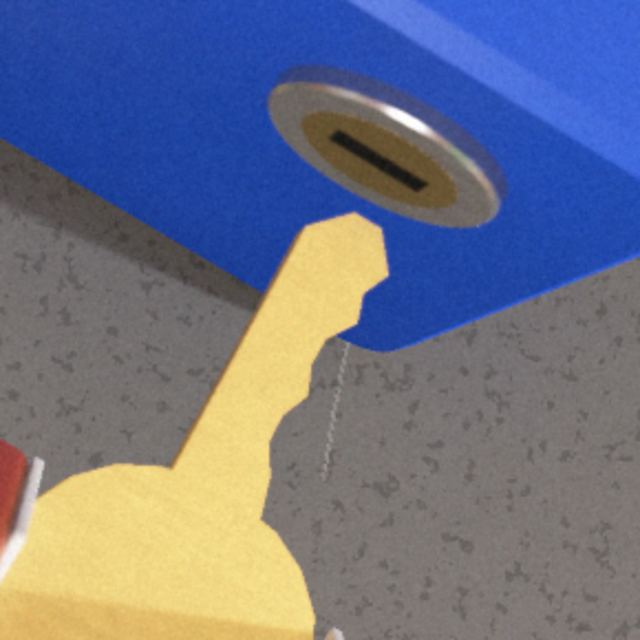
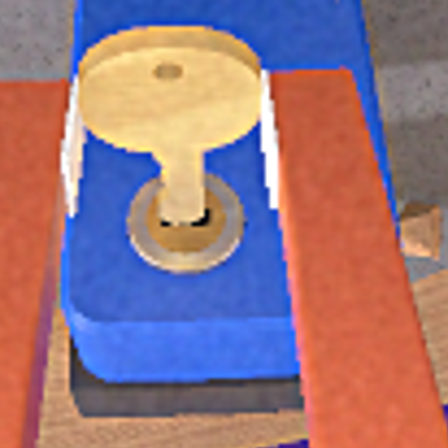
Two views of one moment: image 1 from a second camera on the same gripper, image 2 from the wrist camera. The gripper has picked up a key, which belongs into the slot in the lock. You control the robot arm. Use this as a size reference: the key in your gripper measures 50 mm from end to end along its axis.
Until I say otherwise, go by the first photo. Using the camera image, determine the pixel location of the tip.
[362, 223]

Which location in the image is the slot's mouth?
[378, 160]

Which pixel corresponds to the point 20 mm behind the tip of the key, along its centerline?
[245, 441]

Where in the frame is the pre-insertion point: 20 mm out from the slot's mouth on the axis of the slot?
[265, 370]

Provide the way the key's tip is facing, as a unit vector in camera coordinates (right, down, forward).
[0.48, -0.86, 0.20]

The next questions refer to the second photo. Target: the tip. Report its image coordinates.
[180, 218]

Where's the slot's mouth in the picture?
[185, 218]

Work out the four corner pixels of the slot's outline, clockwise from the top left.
[161, 210], [209, 209], [210, 225], [161, 226]

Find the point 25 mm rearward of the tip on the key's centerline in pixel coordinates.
[174, 140]

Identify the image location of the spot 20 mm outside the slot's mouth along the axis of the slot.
[181, 160]

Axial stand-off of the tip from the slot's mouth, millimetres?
6.5 mm

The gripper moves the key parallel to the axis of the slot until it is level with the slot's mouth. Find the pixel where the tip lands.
[181, 234]

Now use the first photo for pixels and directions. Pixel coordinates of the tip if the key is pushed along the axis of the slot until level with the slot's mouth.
[399, 156]

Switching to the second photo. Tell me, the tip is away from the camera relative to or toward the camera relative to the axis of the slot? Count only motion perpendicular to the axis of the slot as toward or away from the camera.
Toward

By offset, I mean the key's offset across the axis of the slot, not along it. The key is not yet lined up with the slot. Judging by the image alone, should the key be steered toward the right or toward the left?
Toward the right
